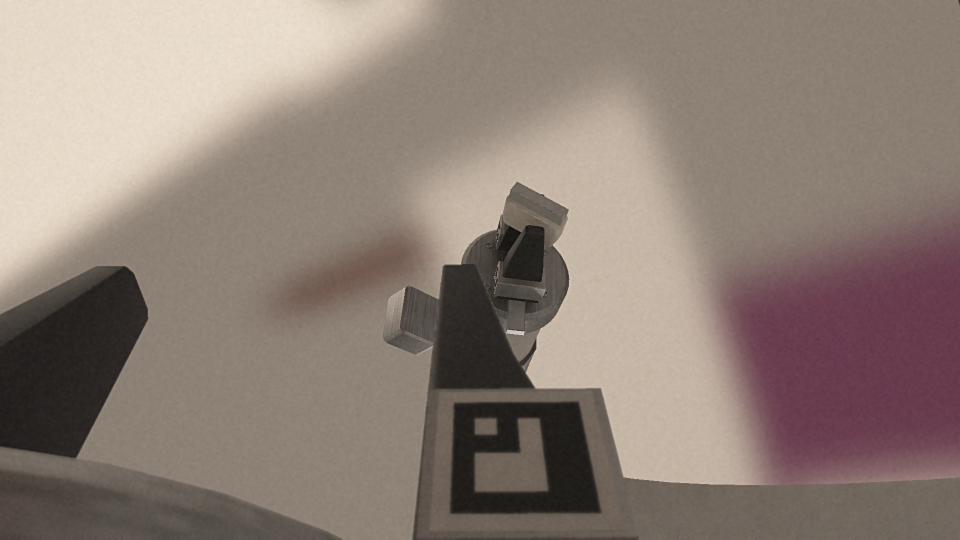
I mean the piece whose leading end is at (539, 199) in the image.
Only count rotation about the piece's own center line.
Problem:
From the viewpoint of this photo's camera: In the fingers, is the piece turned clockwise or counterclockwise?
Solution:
clockwise

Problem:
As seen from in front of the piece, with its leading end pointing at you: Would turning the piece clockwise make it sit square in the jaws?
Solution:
no
